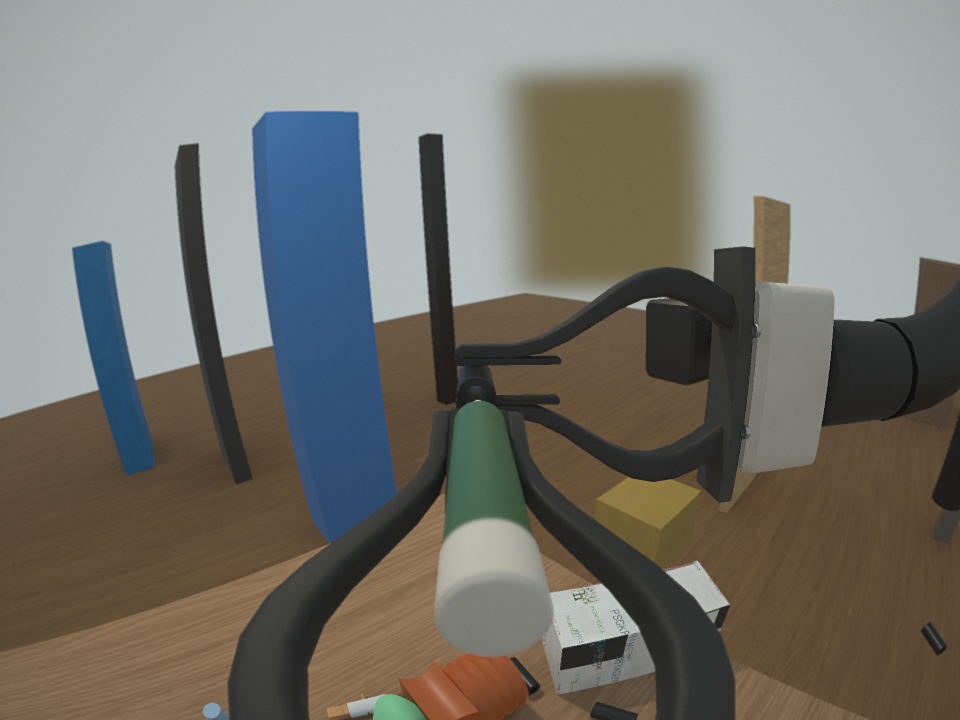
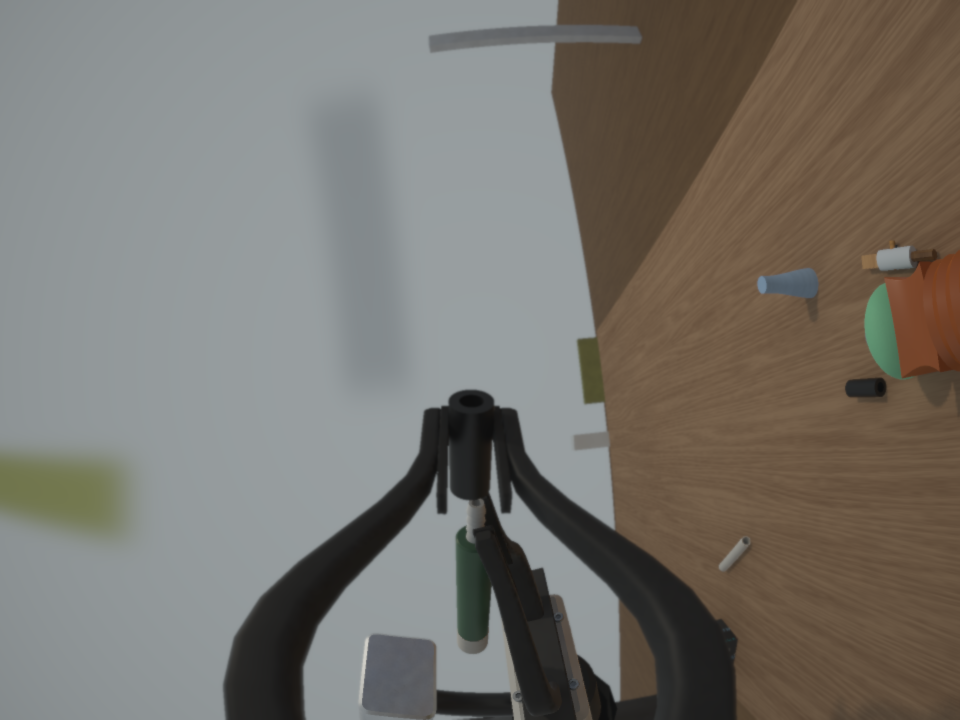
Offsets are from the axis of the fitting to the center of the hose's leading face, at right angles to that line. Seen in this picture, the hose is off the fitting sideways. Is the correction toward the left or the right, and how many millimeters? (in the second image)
Toward the right, 1.7 mm
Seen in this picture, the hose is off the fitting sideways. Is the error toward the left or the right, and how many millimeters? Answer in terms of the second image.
Toward the left, 1.7 mm
